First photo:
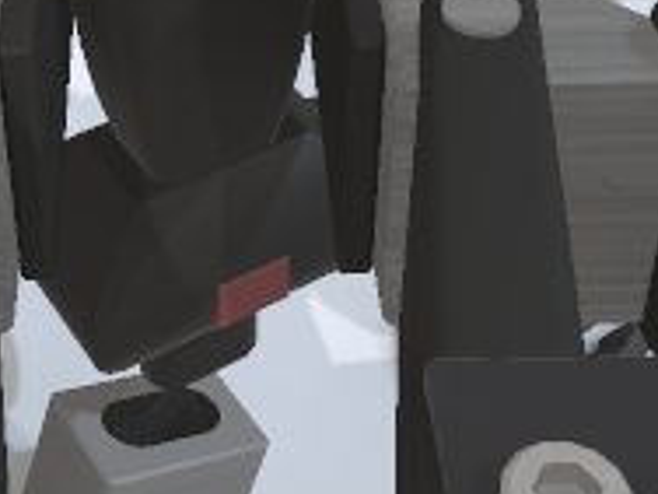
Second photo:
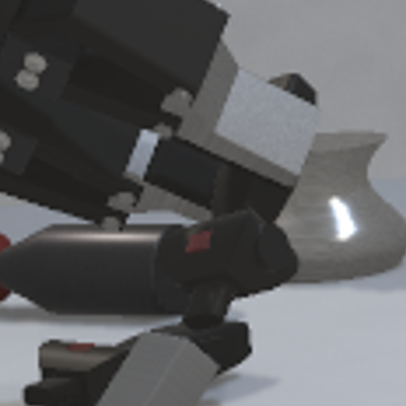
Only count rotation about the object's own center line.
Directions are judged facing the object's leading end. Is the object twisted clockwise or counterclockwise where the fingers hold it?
clockwise
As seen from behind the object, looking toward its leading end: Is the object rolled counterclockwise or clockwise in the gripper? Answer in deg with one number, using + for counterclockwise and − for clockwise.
30.0
